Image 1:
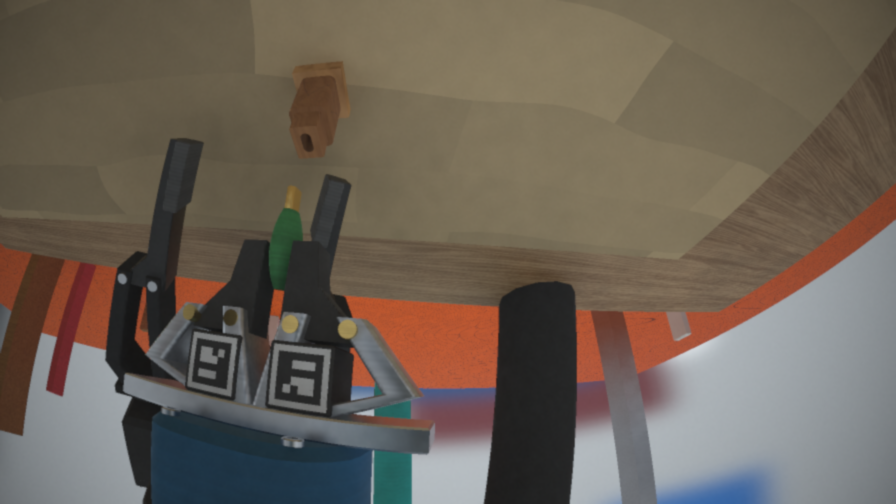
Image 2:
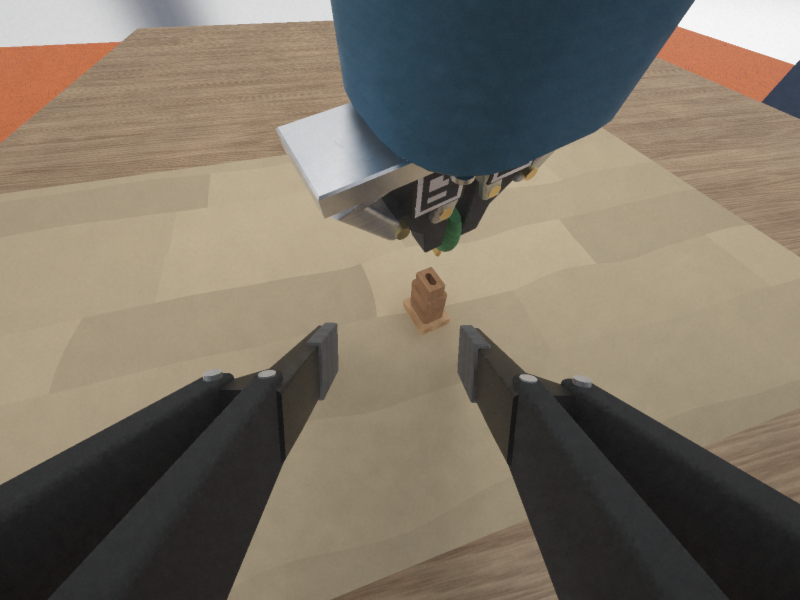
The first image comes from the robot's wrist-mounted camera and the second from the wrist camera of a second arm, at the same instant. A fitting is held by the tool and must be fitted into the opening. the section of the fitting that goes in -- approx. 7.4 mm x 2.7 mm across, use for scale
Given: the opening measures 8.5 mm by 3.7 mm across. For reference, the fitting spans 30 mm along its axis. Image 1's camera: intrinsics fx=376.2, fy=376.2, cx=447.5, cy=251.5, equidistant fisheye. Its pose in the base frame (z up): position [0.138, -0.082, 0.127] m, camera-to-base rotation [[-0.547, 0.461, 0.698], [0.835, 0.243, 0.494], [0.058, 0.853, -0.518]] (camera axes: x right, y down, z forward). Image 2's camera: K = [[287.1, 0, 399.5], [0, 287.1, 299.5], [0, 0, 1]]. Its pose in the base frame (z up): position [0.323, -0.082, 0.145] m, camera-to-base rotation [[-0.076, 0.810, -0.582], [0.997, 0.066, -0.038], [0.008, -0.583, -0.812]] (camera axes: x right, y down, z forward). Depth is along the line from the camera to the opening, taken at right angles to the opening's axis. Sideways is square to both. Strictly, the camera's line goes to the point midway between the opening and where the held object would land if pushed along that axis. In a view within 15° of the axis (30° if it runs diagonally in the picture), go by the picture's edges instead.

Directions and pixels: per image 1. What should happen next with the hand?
Tilt the fitting's rear end 4.4° left and 21.4° closer to the camera, pivoting on its leading end. Then push it straight in.
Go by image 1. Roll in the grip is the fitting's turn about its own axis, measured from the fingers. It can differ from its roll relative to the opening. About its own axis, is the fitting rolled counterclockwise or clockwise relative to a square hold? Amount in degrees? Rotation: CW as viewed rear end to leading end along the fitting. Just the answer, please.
Clockwise, 3.2°
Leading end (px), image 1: [294, 189]
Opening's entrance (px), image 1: [307, 142]
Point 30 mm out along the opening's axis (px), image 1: [289, 214]
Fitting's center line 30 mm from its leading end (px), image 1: [282, 290]
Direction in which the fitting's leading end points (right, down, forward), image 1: [0.05, -0.98, 0.18]
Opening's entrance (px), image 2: [430, 279]
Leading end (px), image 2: [434, 249]
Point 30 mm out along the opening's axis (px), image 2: [437, 233]
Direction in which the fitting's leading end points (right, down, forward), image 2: [-0.09, 0.25, 0.96]
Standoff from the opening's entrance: 20.8 mm
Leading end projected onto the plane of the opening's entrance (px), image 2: [430, 279]
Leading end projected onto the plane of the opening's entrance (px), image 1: [307, 142]
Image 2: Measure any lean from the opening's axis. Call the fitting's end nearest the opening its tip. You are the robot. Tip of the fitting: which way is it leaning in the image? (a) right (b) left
b
